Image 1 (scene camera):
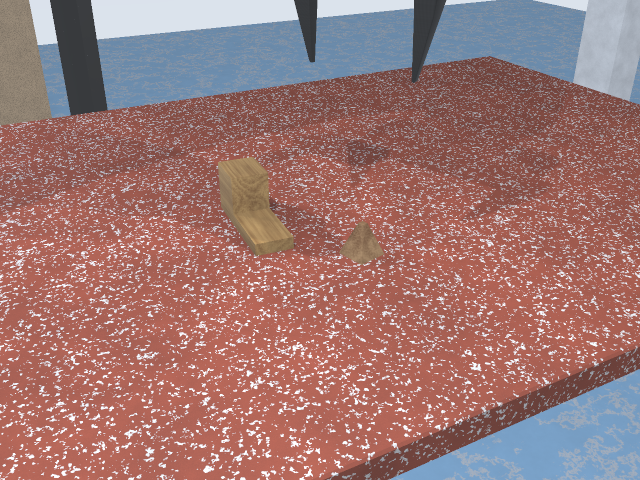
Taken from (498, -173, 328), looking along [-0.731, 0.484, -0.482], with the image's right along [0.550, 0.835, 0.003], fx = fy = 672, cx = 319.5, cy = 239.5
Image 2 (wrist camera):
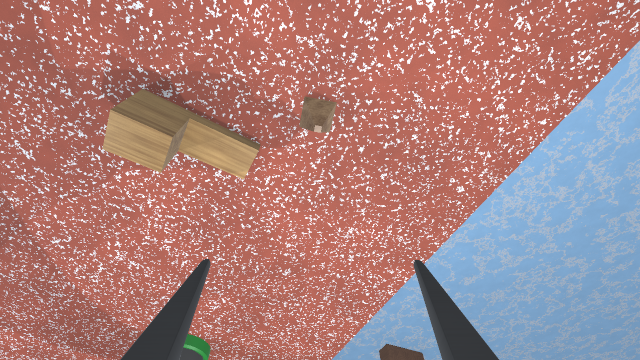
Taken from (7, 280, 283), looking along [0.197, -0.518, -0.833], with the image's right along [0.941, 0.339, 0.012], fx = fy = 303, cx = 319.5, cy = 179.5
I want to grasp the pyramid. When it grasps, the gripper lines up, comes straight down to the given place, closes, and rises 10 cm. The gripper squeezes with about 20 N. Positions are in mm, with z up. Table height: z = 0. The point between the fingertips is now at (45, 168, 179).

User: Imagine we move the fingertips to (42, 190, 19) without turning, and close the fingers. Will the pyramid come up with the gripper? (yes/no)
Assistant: no

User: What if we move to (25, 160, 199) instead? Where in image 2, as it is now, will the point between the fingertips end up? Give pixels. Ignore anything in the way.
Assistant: (265, 298)

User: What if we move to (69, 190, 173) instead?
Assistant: (373, 233)
